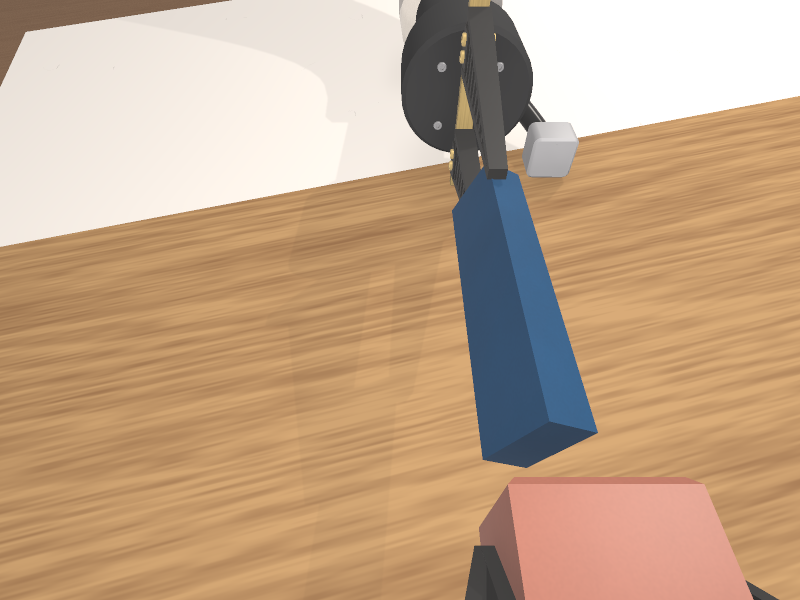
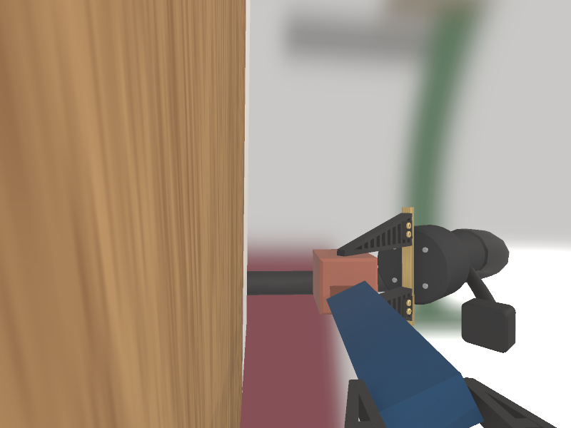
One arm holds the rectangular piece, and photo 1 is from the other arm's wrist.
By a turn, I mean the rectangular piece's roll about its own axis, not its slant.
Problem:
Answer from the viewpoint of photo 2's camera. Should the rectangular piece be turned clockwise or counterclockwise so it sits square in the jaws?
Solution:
Clockwise

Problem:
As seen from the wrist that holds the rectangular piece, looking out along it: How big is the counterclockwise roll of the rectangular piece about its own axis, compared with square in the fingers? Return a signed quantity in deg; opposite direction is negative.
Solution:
25.6

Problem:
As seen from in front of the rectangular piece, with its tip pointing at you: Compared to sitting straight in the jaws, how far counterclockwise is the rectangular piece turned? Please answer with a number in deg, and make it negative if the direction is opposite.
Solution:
-25.6
